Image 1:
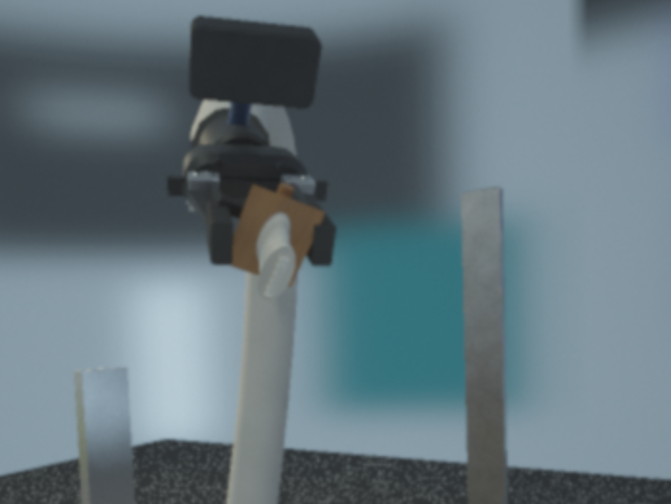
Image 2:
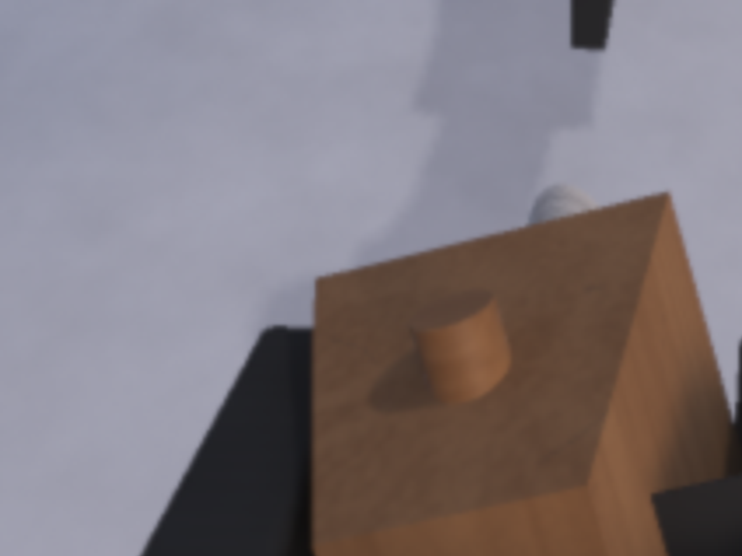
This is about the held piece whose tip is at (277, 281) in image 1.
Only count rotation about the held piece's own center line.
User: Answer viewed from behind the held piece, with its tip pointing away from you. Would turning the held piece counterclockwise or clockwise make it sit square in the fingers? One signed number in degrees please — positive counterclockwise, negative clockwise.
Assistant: -17

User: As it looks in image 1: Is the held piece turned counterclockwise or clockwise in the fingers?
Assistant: clockwise

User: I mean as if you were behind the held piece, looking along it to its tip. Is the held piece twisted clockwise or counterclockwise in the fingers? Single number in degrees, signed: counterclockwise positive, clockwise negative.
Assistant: 17
